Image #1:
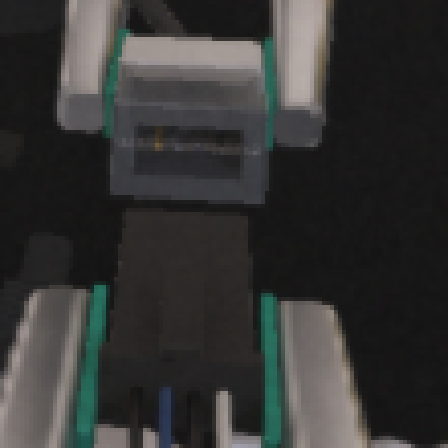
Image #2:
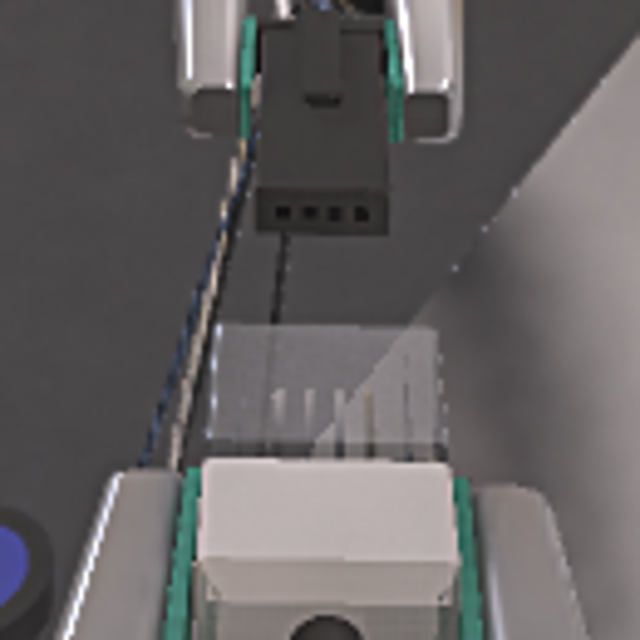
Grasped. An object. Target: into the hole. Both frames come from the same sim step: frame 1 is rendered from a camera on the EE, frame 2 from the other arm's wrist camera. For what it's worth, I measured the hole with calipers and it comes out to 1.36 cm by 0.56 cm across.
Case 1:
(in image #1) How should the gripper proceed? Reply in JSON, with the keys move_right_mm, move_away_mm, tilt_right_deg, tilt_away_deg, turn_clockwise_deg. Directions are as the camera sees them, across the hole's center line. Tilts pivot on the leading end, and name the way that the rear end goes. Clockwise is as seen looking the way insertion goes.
{"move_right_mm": 0.0, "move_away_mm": 0.0, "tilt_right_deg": 0, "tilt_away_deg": 0, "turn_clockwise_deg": 0}
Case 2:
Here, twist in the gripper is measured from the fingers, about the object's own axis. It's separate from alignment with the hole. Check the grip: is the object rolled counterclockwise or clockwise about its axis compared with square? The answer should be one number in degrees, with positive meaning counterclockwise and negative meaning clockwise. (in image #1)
0
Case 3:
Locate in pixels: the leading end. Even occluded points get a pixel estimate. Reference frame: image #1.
(185, 236)
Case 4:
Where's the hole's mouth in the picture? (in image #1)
(188, 152)
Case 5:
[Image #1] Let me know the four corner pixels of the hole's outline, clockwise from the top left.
(133, 124), (246, 130), (244, 180), (131, 174)
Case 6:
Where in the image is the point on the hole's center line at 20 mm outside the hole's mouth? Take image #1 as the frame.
(185, 235)
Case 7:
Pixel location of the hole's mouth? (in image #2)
(323, 380)
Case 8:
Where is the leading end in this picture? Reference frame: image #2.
(322, 213)
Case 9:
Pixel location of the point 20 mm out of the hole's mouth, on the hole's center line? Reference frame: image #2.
(322, 215)
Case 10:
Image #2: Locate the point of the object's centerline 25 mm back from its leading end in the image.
(320, 56)
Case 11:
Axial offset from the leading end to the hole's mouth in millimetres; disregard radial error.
20.3 mm
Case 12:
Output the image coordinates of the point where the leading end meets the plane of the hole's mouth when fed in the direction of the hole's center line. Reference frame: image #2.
(324, 380)
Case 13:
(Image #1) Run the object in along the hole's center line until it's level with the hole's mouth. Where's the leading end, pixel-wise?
(188, 152)
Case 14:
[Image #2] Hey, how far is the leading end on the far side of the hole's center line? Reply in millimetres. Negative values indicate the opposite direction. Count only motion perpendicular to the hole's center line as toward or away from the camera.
0.0
